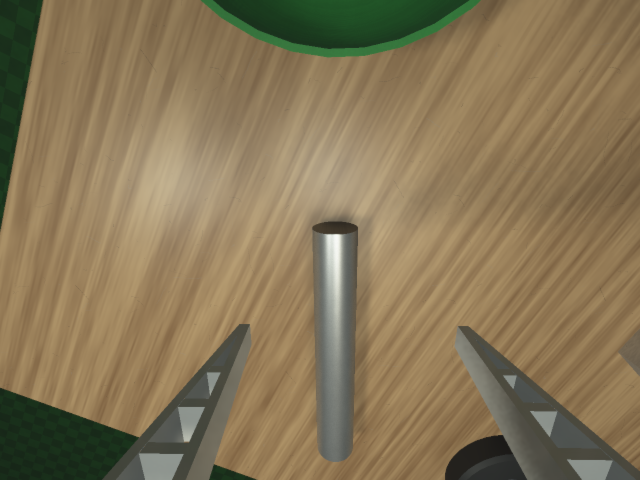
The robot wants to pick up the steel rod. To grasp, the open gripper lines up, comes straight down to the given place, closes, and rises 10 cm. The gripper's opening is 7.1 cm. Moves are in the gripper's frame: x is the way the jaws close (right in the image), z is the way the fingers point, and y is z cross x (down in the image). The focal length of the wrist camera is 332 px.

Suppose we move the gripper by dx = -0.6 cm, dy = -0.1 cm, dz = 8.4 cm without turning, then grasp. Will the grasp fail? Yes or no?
Yes
